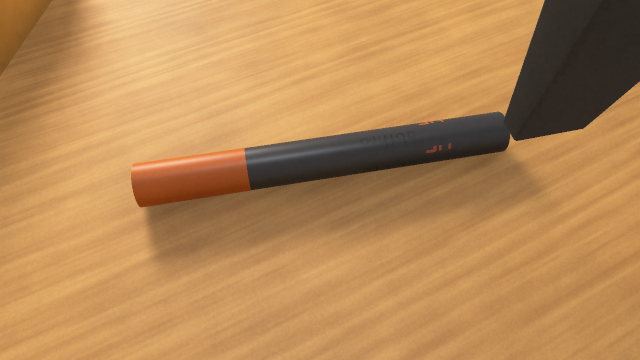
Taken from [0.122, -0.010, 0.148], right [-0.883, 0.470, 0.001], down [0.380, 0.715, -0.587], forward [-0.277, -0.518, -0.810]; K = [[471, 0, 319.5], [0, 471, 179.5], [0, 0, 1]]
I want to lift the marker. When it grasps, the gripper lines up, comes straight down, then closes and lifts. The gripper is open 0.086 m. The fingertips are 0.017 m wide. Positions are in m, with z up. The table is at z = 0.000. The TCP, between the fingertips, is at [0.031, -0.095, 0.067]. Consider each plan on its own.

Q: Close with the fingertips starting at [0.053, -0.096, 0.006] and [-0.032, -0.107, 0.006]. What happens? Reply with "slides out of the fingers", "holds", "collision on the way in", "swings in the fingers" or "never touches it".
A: collision on the way in

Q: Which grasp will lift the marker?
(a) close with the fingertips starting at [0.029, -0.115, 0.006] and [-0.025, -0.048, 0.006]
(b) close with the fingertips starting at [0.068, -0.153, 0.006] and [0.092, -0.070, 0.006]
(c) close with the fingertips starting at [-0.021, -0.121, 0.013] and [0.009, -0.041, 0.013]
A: (b)

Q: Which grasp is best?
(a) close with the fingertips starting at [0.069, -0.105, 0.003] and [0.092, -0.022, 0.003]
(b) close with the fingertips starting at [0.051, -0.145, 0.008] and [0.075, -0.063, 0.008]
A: (b)

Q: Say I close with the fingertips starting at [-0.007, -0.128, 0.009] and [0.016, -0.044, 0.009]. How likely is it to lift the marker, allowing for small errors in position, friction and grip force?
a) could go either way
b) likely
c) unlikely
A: a
